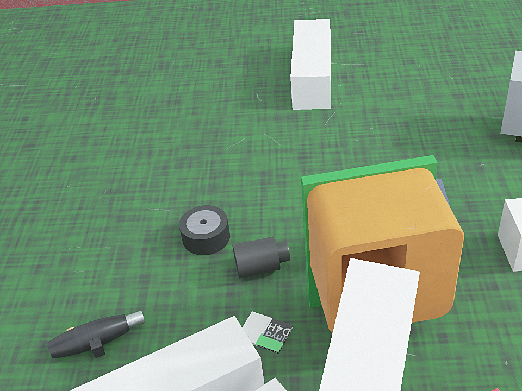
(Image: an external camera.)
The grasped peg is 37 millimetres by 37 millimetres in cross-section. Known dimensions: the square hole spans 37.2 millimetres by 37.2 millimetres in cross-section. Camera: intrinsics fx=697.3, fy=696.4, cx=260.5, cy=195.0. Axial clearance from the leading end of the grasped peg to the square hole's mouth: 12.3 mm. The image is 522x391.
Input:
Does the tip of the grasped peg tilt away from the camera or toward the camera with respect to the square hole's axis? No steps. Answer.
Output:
Toward

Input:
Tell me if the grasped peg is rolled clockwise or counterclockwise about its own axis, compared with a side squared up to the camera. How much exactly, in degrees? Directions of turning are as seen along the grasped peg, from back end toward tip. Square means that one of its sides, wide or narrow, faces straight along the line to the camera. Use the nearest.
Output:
Counterclockwise, 1 deg

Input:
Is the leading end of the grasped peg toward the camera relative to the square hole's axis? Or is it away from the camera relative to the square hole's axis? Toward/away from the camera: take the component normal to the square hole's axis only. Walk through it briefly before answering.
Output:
Tip at [382, 282], square hole at [373, 272]
Gap along the axis ≈ 12.3 mm
Pushed straight in, it lands at [375, 265]
Its miss has a component of 5.2 px toward the camera
Scale that way ≈ 1.13 px/mm
Offset = 5.2 / 1.13 = 4.6 mm
So: Toward

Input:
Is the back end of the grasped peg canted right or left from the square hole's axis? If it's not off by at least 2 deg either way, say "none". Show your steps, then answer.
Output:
Tip at [382, 282]
50 mm back along its center line: [365, 365]
If it were straight, that would be at [410, 356]
The difference has a component of 45.4 px left
At about 1.98 px/mm, that's 45.4 / 1.98 = 22.9 mm
Its back end leans asin(22.9 / 50) = 27° that way, so its tip points right
So: Left

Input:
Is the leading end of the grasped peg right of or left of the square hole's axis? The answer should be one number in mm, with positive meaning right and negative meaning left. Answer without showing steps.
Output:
+2.5

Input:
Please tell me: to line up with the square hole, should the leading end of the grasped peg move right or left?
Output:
Left

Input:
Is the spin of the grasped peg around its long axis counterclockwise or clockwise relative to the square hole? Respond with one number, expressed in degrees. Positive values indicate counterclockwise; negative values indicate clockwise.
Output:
-2

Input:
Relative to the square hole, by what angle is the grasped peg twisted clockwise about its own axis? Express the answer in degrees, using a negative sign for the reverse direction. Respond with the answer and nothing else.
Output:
+2

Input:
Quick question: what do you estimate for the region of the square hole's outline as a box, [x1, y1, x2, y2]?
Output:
[341, 244, 407, 298]

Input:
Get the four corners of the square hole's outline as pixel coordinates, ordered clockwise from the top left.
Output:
[341, 255], [407, 244], [403, 287], [341, 298]

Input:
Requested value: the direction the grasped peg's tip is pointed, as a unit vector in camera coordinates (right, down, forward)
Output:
[0.27, -0.78, 0.57]

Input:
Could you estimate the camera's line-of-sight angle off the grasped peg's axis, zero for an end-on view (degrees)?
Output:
60 deg

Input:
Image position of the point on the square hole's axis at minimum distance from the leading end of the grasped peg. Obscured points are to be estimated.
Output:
[379, 288]
